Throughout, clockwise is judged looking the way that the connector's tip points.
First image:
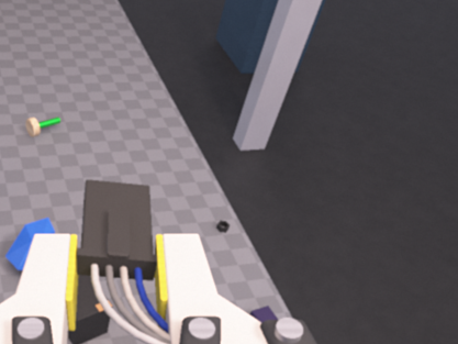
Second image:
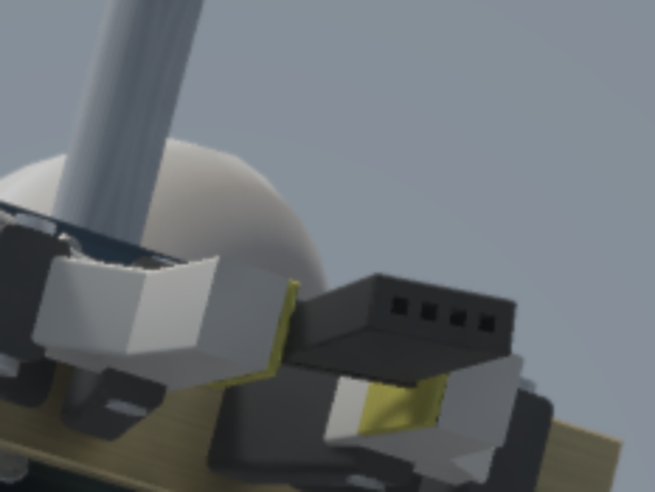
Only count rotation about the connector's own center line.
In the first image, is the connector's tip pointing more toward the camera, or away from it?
away
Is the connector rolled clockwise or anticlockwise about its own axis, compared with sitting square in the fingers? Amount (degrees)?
clockwise, 7 degrees
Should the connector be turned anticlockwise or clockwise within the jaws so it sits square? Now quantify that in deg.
anticlockwise, 7 degrees
